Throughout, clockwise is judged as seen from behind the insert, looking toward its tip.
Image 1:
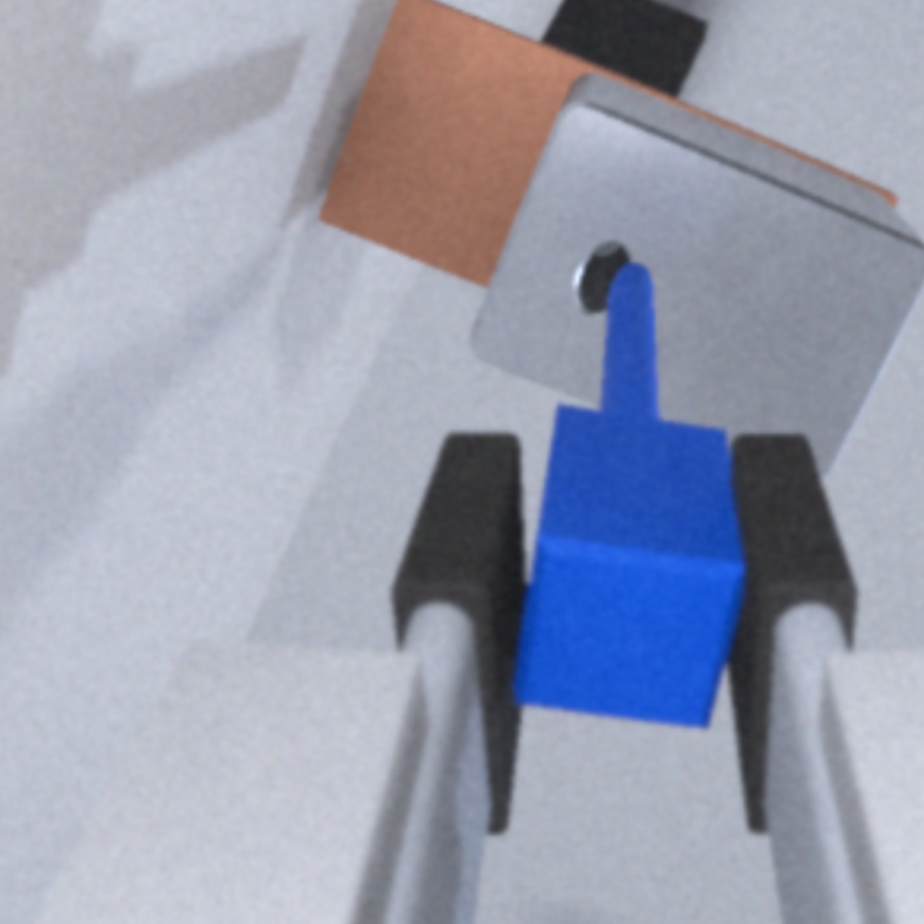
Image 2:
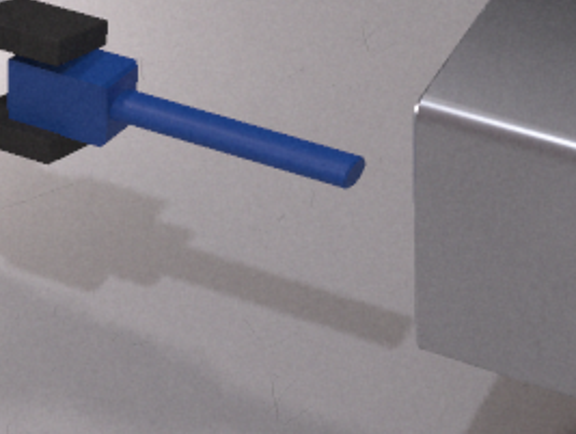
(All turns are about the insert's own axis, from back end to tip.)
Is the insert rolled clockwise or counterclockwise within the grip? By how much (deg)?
clockwise, 10°
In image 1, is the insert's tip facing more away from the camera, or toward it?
away
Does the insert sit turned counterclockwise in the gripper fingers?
no
